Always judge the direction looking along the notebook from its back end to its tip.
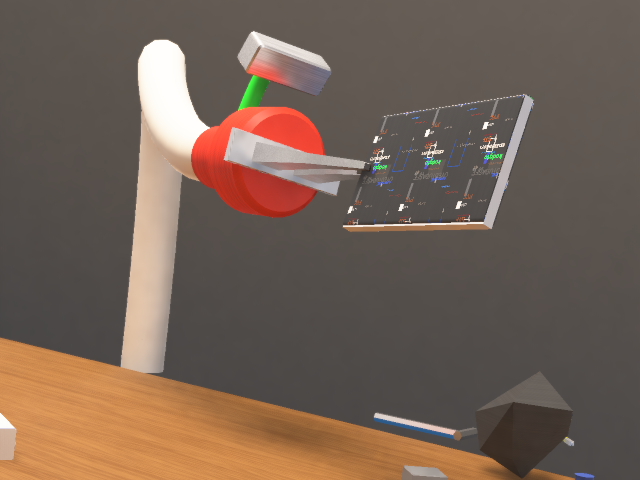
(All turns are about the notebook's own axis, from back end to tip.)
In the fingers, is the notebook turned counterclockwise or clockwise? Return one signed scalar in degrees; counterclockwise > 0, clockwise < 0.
11.2
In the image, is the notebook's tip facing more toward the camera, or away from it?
toward
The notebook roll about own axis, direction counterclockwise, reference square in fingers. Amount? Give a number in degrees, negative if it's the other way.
11.2
